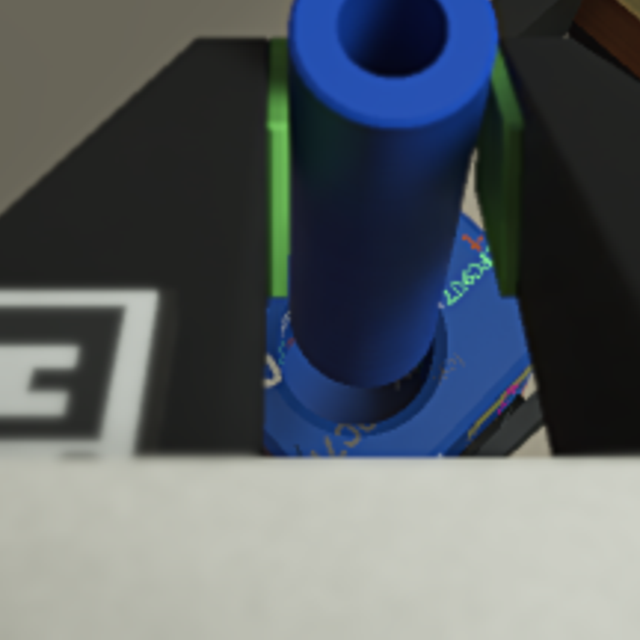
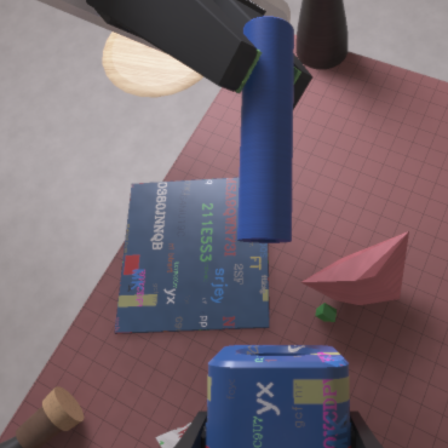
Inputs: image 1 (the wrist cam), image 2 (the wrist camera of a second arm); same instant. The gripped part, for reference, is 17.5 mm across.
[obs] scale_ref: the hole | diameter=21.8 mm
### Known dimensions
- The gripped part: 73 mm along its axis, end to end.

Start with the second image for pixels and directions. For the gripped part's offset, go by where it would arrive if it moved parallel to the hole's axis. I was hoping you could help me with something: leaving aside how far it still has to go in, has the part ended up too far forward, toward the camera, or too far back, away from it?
back
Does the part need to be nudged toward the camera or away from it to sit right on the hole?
Toward it
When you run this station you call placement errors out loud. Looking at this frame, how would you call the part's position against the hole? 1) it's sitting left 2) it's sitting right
1
